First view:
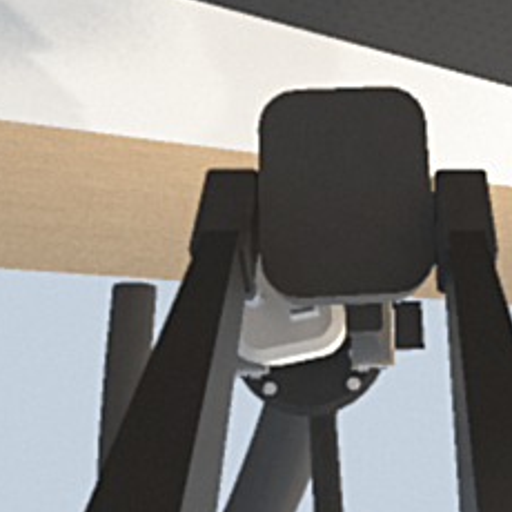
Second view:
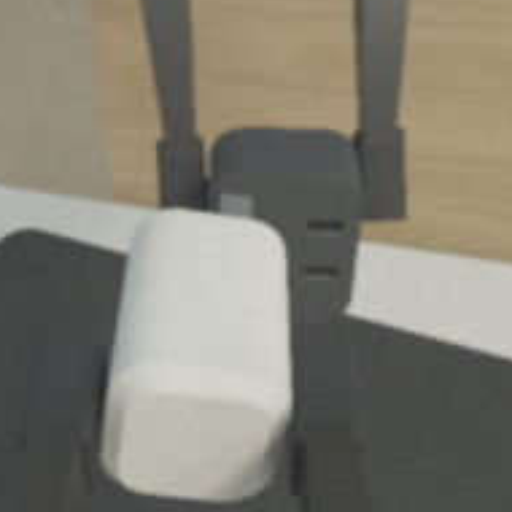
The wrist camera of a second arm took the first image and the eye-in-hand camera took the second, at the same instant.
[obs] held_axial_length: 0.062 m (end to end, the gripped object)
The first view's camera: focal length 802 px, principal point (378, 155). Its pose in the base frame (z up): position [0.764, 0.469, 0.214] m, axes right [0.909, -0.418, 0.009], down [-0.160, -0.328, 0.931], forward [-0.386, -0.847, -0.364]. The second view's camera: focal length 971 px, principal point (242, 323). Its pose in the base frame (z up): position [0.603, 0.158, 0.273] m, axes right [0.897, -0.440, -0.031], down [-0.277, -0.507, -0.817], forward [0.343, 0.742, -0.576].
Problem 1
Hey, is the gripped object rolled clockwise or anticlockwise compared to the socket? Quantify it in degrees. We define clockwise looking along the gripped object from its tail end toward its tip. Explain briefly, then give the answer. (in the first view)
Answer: Across its tip, its midline runs from (238, 294) to (311, 279)
Matched to the socket, that would run from (237, 288) to (312, 285)
So it's rolled about 9° clockwise
=> 9° clockwise

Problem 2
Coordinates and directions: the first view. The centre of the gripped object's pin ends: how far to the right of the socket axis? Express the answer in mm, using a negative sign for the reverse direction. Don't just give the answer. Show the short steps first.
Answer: Tip at (275, 287), socket at (363, 209)
Gap along the axis ≈ 9.5 mm
Pushed straight in, it lands at (271, 282)
Its miss has a component of 90.6 px to the left
Scale that way ≈ 4.69 px/mm
Offset = 90.6 / 4.69 = 19.3 mm
=> -19.3

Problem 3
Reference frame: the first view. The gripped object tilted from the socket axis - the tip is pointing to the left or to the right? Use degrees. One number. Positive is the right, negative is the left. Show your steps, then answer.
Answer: Tip at (275, 287)
50 mm back along its center line: (290, 305)
If it were straight, that would be at (290, 305)
The difference has a component of 0.0 px to the right
At about 3.56 px/mm, that's 0.0 / 3.56 = 0.0 mm
Its tail end leans asin(0.0 / 50) = 0° that way
=> 0

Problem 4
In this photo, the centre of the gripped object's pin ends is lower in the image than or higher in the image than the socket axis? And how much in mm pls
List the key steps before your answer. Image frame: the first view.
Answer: Tip at (275, 287), socket at (363, 209)
Gap along the axis ≈ 9.5 mm
Pushed straight in, it lands at (271, 282)
Its miss has a component of 73.2 px toward the bottom of the picture
Scale that way ≈ 4.66 px/mm
Offset = 73.2 / 4.66 = 15.7 mm
=> 15.7 mm lower

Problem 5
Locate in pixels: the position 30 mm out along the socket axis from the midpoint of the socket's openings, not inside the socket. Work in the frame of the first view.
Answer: (361, 233)

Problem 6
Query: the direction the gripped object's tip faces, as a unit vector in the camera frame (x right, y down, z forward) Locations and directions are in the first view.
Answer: [0.04, -0.26, -0.96]

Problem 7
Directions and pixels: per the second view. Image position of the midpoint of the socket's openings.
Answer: (299, 250)

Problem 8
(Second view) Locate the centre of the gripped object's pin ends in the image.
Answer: (206, 219)

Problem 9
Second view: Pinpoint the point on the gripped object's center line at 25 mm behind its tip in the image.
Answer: (201, 298)

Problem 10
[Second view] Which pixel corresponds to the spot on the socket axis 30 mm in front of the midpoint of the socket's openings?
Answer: (305, 342)

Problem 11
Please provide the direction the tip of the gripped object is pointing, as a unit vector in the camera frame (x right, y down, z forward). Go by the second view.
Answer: [0.01, -0.66, 0.75]

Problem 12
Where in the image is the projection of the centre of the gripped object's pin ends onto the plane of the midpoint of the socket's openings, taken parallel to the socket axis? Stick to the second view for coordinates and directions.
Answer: (208, 193)

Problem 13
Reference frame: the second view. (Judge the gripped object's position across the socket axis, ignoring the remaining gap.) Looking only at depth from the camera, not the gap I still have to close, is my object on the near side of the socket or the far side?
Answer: It's on the near side.

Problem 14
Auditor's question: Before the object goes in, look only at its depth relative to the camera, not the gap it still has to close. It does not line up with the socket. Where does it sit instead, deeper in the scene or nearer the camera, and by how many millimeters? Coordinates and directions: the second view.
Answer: Nearer the camera, 15.2 mm

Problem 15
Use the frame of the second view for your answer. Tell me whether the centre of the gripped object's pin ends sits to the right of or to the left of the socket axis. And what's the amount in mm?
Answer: 19.7 mm left

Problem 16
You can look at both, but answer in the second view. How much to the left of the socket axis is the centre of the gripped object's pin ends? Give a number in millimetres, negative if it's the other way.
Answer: 19.7
